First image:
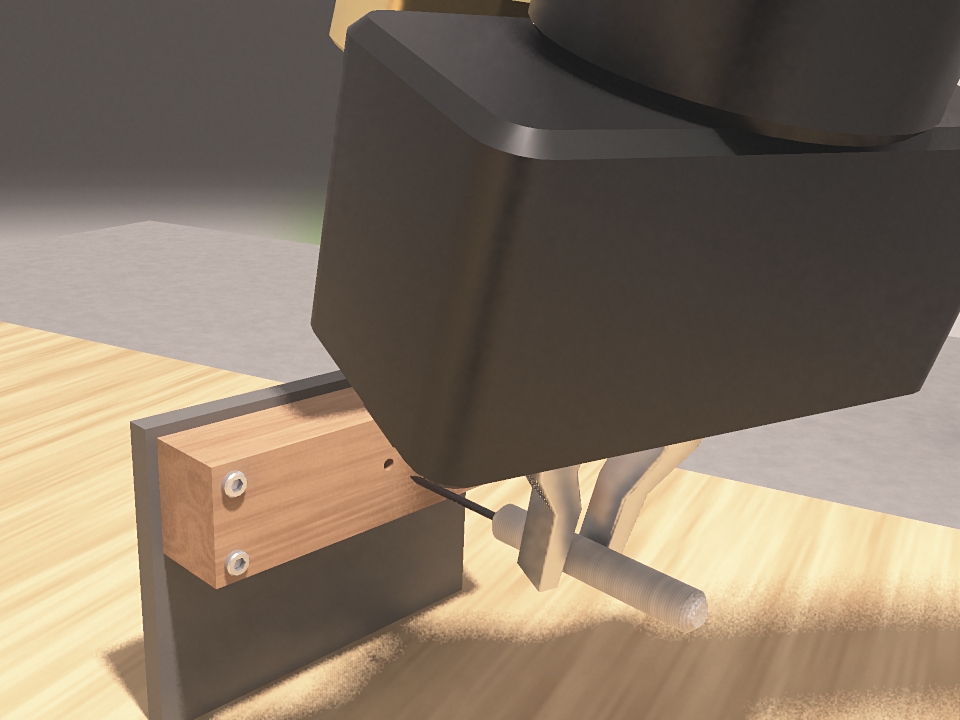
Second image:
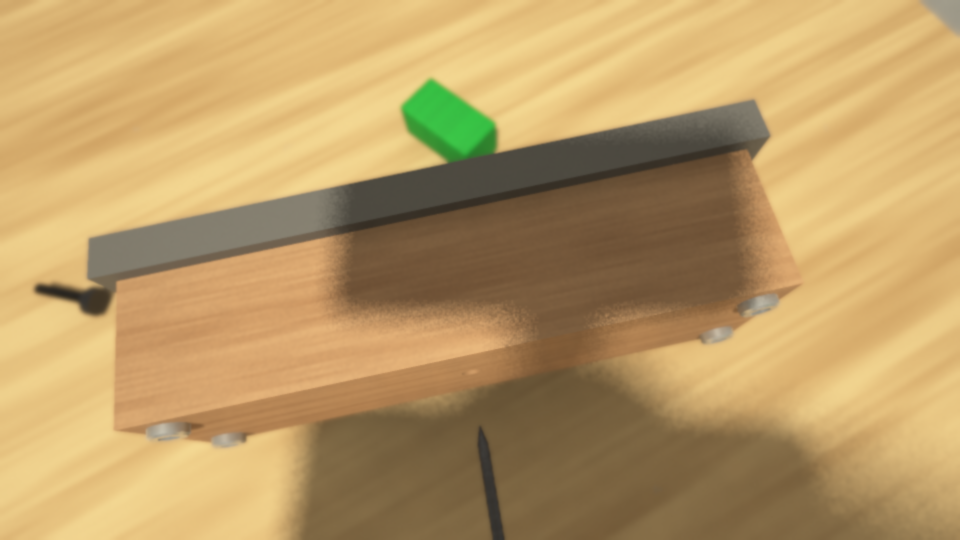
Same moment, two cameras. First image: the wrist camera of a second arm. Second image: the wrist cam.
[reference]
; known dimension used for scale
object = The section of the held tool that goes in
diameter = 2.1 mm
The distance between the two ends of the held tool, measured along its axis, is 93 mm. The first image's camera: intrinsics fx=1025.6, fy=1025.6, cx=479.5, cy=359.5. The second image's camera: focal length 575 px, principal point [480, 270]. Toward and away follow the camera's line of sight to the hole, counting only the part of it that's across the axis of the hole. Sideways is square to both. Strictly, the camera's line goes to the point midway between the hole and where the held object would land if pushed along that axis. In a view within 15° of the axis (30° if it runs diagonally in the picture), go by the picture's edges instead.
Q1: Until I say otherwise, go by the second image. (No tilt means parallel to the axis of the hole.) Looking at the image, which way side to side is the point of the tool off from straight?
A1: Right
